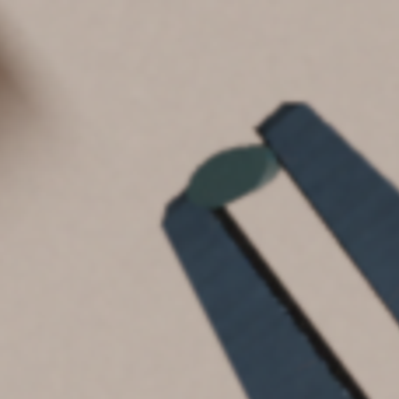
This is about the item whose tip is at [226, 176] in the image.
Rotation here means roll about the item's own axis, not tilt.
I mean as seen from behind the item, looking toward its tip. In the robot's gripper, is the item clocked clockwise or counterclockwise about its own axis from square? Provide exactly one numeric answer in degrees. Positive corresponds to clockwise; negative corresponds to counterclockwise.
-14.4
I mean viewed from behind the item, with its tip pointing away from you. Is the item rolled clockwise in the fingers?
no
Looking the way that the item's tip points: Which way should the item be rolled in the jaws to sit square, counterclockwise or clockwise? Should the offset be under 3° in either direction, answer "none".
clockwise
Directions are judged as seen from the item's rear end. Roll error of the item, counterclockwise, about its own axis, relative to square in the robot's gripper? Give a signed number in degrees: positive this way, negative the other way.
+14.4
